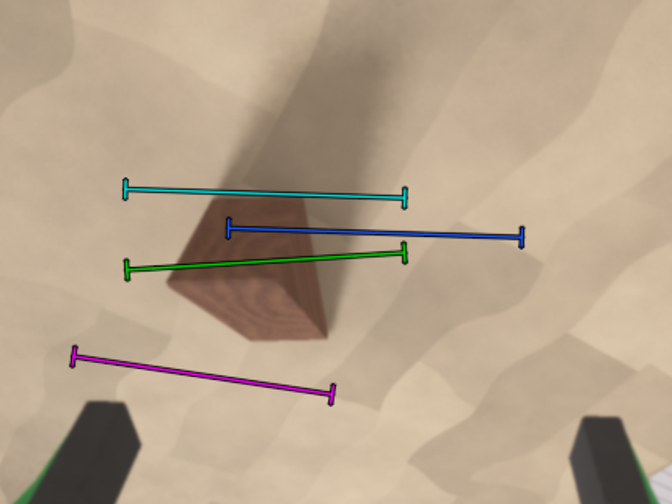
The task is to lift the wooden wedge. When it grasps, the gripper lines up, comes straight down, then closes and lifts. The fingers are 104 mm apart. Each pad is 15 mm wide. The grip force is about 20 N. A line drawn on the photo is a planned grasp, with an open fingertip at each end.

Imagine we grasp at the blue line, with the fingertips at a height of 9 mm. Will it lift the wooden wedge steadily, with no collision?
No.
